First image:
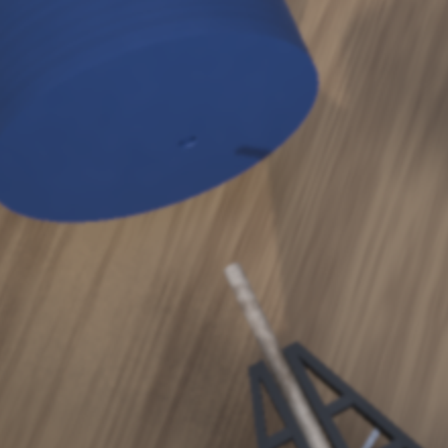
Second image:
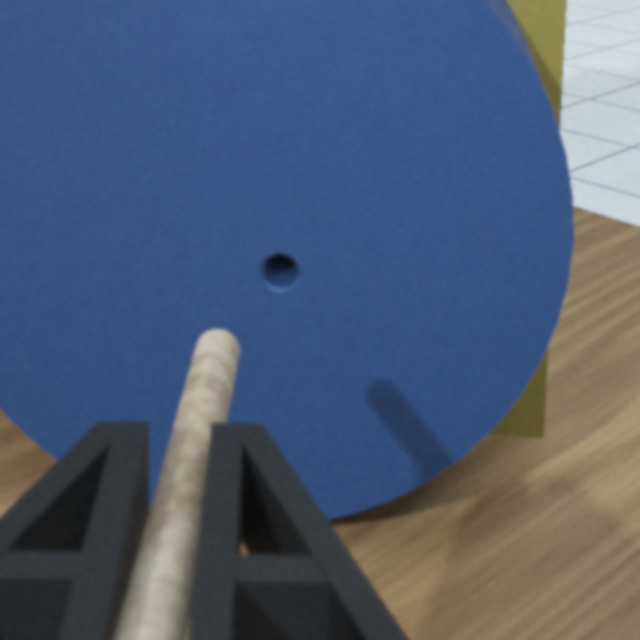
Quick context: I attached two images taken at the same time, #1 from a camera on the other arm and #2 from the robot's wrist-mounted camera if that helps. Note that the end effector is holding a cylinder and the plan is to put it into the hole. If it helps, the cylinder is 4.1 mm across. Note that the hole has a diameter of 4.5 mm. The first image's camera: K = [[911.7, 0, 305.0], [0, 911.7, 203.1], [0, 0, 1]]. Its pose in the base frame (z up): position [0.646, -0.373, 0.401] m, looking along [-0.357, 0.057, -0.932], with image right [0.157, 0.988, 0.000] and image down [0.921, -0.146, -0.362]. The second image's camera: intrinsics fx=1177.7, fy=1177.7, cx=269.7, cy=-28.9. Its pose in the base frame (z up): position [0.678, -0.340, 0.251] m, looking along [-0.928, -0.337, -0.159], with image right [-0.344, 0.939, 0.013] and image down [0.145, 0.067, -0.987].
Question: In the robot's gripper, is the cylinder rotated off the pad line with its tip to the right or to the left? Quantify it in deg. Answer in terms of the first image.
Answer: 3° right

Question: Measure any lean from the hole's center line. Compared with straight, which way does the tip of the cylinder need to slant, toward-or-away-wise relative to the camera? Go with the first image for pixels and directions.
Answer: Toward the camera

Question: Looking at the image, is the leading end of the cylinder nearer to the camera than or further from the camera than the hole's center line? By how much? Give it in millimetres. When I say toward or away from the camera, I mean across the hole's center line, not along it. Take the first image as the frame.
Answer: 8.7 mm nearer

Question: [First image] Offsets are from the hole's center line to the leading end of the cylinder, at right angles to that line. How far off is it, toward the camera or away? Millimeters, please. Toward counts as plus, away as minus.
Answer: +8.7 mm

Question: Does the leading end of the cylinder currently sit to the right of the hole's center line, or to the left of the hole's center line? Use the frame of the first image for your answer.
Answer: left
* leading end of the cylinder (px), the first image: [231, 267]
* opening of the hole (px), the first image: [187, 142]
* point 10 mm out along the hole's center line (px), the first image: [200, 175]
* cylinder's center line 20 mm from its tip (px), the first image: [268, 342]
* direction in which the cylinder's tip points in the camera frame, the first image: [-0.44, -0.81, 0.38]
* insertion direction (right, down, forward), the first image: [-0.37, -0.87, 0.34]
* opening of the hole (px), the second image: [280, 272]
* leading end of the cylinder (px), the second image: [217, 350]
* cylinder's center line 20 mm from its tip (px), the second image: [192, 457]
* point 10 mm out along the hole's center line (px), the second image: [270, 306]
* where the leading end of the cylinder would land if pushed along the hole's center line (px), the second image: [270, 207]
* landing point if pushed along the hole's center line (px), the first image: [178, 129]

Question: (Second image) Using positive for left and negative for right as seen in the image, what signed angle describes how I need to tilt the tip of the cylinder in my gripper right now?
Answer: -3°
